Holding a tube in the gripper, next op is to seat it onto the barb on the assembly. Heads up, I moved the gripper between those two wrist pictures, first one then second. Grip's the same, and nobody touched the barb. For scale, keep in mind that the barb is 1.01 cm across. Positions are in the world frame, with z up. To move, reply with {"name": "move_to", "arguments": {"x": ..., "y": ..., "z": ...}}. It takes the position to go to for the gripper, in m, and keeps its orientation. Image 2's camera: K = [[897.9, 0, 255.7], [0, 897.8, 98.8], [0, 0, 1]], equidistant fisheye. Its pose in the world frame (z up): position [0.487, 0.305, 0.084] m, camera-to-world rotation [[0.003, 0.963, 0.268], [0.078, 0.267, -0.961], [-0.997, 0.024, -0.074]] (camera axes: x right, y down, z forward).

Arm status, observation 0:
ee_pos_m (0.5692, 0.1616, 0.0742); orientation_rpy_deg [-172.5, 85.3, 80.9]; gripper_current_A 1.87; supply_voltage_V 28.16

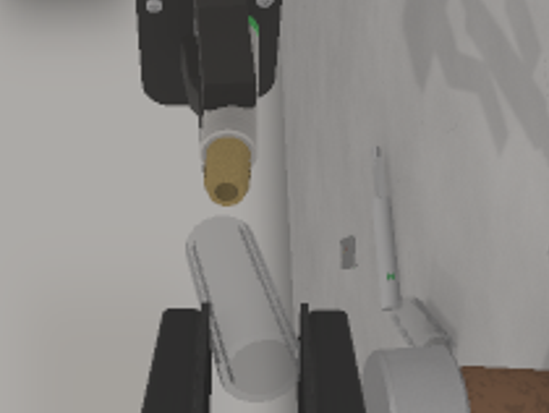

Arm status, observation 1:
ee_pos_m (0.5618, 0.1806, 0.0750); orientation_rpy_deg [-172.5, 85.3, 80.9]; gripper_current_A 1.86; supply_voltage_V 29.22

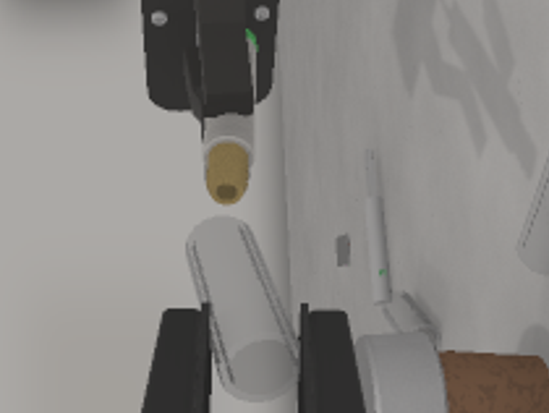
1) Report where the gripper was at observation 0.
(0.5692, 0.1616, 0.0742)
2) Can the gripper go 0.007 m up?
{"name": "move_to", "arguments": {"x": 0.5618, "y": 0.1806, "z": 0.0820}}
